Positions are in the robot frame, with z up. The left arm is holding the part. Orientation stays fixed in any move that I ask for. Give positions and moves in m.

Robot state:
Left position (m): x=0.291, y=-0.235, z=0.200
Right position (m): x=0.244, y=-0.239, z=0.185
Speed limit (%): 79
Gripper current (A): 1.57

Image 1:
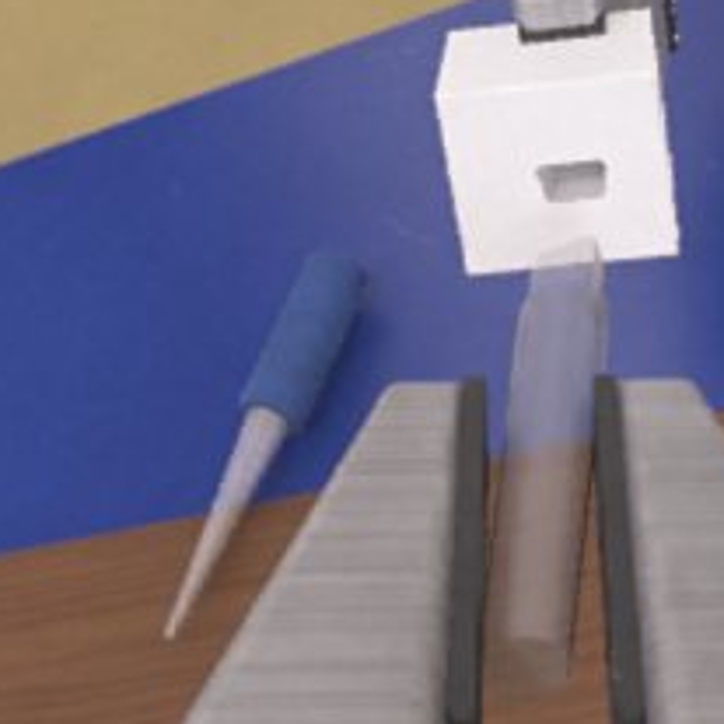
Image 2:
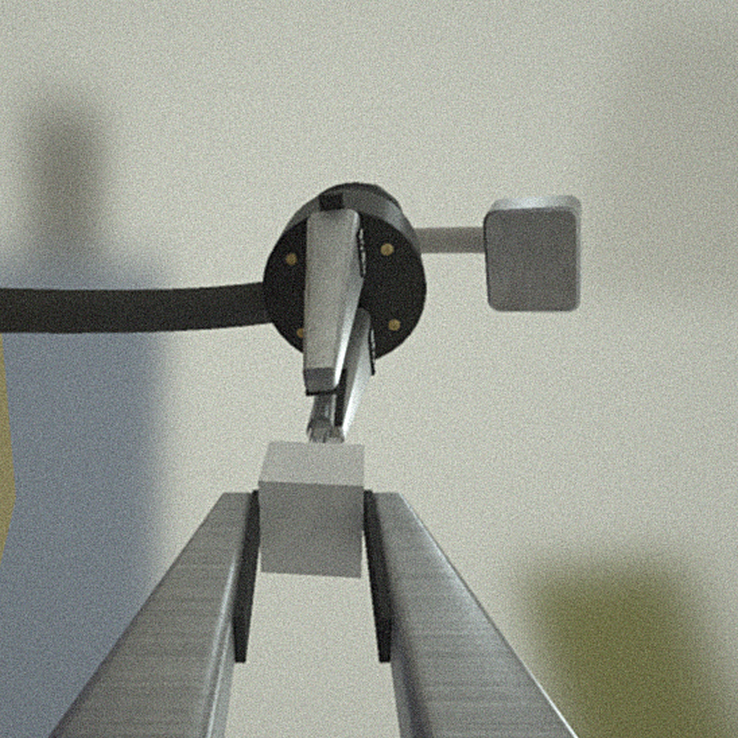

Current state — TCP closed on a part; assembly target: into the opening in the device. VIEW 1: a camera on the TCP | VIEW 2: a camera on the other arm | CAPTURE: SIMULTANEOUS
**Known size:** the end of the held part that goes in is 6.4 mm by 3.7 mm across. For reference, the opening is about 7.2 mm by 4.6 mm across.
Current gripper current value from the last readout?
1.57 A
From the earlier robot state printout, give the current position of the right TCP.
x=0.244, y=-0.239, z=0.185
